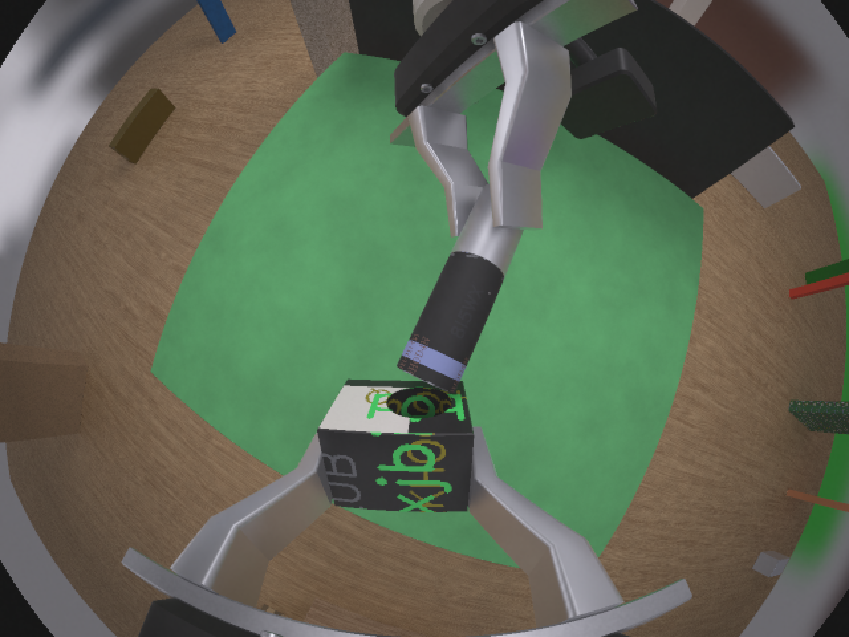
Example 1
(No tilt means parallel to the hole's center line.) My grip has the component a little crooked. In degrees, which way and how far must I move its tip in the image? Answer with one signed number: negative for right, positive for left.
-26°
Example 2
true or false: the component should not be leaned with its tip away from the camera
false
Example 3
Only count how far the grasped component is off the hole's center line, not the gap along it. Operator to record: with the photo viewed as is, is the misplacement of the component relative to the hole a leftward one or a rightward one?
Rightward
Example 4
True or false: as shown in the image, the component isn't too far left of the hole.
True
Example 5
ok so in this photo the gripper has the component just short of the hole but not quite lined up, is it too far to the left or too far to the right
too far to the right
